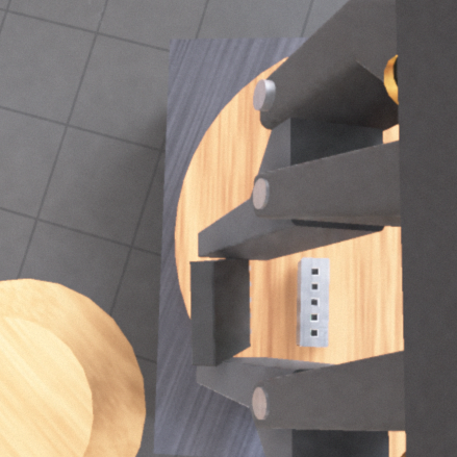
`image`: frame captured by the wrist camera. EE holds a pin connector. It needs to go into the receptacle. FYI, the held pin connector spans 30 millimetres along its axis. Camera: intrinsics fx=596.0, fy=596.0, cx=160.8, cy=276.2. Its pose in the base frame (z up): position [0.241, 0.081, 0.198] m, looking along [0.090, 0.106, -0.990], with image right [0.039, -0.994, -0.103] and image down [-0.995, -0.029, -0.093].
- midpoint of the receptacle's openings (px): (314, 302)
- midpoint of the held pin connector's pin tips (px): (249, 299)
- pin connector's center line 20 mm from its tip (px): (220, 308)
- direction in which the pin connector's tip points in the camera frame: [0.41, -0.05, 0.91]
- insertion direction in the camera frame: [0.10, 0.09, 0.99]
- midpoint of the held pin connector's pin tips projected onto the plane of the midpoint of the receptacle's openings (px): (248, 300)

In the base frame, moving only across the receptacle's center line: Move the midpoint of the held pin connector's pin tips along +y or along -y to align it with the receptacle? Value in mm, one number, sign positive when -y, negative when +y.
15.1

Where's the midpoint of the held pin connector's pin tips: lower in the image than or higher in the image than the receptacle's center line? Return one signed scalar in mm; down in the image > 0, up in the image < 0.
-0.4

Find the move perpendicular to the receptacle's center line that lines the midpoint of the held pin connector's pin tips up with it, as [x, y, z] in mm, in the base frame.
[0.2, -15.1, 0.0]

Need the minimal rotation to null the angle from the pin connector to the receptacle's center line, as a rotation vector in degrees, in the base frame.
[18, 9, 0]

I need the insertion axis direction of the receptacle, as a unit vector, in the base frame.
[0.00, 0.00, -1.00]

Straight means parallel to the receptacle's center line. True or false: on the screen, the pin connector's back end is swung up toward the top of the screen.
False

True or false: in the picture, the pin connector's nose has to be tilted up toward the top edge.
False
